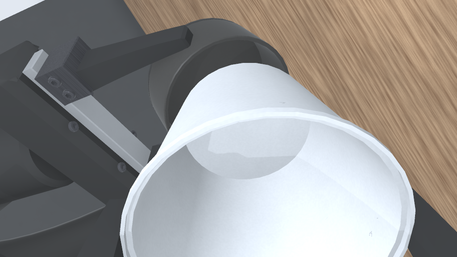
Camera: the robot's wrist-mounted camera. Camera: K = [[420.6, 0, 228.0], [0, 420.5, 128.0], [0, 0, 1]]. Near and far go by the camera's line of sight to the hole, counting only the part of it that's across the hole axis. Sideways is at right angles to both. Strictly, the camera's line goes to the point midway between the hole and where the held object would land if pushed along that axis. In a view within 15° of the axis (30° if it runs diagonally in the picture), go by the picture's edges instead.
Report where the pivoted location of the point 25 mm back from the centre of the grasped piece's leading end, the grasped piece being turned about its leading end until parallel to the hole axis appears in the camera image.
[279, 161]
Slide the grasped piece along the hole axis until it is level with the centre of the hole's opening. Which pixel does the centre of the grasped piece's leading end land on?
[225, 103]
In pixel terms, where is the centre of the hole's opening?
[231, 103]
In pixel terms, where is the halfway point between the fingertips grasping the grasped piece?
[261, 203]
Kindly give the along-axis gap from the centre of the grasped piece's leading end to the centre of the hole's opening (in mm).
20.0
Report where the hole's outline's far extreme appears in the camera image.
[264, 138]
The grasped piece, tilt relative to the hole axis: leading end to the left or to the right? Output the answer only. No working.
right
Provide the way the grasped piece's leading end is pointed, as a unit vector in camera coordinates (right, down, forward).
[-0.06, -0.49, 0.87]
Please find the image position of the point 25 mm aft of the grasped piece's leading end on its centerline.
[253, 164]
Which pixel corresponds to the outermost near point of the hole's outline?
[191, 60]
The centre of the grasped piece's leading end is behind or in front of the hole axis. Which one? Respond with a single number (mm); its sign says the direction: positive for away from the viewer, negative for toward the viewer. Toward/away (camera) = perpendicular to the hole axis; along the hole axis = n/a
-1.9
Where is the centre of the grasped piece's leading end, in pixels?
[246, 125]
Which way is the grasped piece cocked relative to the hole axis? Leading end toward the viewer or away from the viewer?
away
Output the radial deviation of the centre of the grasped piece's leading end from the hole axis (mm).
2.6
